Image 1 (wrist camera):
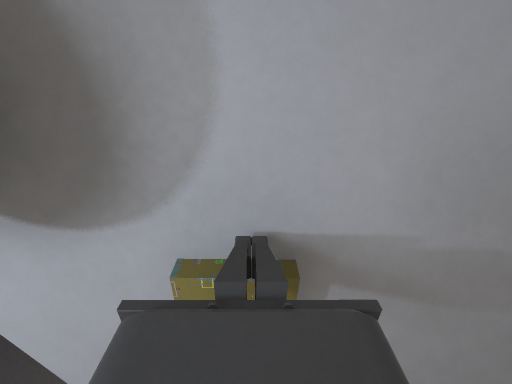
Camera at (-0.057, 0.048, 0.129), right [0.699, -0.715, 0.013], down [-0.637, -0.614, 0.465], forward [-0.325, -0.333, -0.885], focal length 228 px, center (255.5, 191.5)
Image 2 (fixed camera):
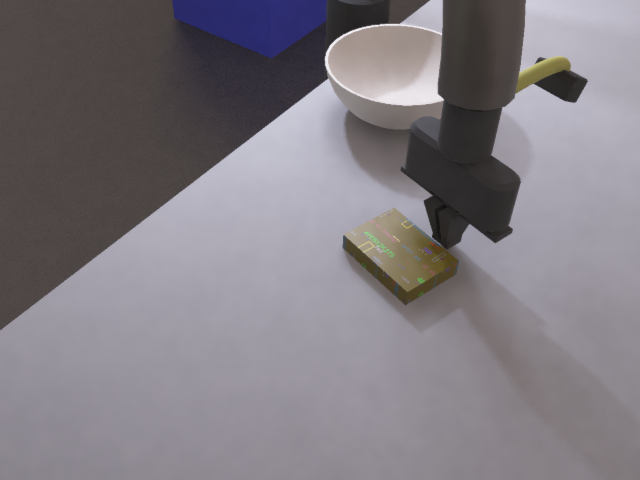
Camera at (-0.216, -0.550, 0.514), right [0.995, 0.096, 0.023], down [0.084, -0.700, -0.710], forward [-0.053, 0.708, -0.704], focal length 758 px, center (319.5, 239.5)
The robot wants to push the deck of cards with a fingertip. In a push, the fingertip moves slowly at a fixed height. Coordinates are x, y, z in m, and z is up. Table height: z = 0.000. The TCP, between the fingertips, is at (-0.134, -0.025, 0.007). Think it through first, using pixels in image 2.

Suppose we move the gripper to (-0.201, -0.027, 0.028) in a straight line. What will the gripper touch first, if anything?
Path of the gripper's tip: (446, 239) to (377, 219)
Height above the table: 0.007 m to 0.028 m
After 0.010 m, a finger hits the deck of cards at (421, 229).
Answer: The deck of cards
